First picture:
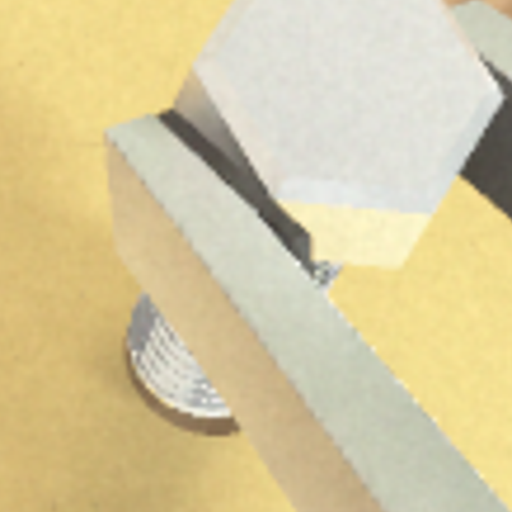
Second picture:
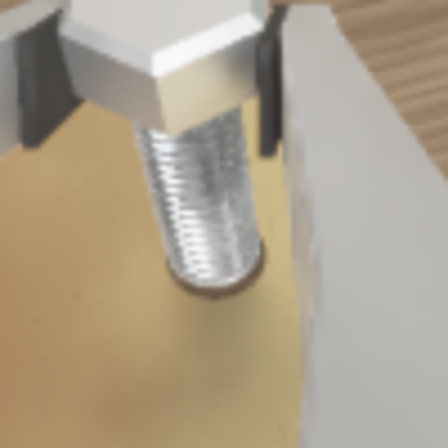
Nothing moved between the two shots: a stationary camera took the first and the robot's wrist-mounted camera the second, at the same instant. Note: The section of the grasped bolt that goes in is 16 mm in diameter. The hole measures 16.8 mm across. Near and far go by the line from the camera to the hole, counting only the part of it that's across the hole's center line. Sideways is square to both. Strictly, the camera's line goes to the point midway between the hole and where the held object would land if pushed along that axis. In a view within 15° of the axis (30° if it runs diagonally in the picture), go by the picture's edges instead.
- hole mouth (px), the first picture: [206, 357]
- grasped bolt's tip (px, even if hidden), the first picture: [202, 347]
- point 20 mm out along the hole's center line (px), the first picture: [249, 272]
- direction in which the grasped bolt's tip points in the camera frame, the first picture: [-0.09, 0.53, 0.84]
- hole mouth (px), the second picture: [216, 256]
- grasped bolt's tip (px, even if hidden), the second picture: [213, 248]
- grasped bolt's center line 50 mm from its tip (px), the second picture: [173, 46]
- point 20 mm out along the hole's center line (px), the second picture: [202, 186]
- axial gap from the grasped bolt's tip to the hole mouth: 0.13 cm
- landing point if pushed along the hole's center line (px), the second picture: [213, 252]
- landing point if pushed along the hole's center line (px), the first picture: [199, 353]
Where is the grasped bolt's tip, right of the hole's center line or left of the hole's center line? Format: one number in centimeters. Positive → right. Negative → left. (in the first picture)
-0.08
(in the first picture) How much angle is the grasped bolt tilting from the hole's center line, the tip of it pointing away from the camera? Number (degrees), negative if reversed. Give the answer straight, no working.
1
